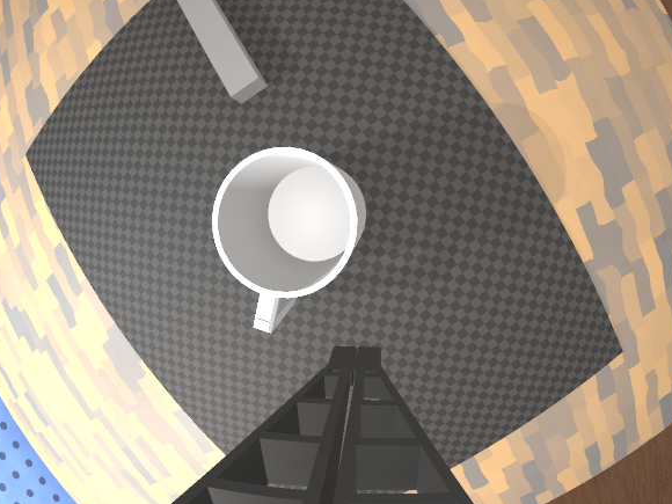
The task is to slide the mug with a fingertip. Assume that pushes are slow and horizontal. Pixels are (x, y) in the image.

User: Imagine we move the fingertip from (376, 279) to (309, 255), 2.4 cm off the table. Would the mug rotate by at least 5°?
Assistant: Yes
